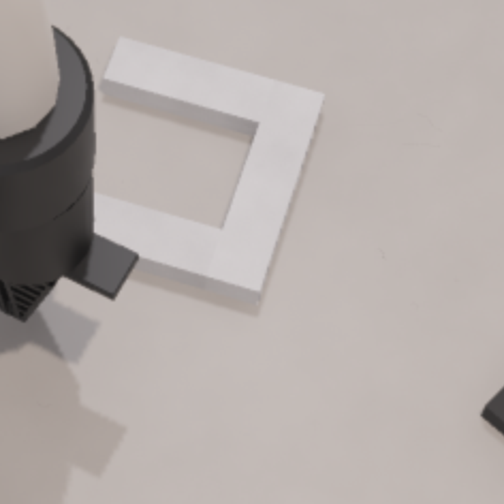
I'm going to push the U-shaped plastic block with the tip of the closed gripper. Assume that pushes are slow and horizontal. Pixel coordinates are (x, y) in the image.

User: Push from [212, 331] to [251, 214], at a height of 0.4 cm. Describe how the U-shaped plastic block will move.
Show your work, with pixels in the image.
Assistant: In the image, it goes mostly up.
The center of mass is at [204, 172].
The push's line passes right of the center of mass.
Pushing up, right of the center of mass, turns it counterclockwise.
Answer: It slides, and turns counterclockwise by about 15° (seen from above).
